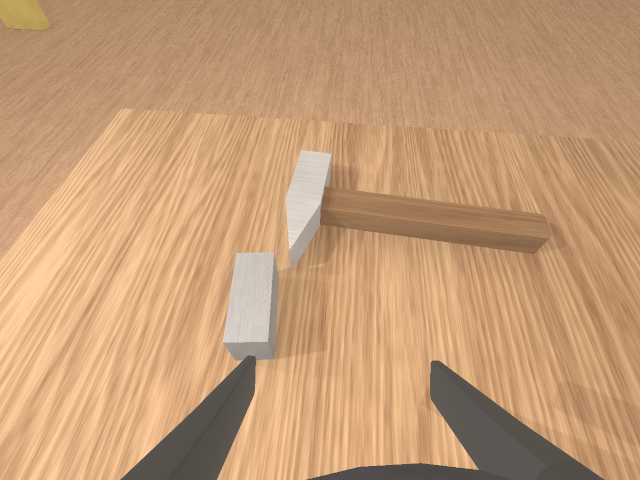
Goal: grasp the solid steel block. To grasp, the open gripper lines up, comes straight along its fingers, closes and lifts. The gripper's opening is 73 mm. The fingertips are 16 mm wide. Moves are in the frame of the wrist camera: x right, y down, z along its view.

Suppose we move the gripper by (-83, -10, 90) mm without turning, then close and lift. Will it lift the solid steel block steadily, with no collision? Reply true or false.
false
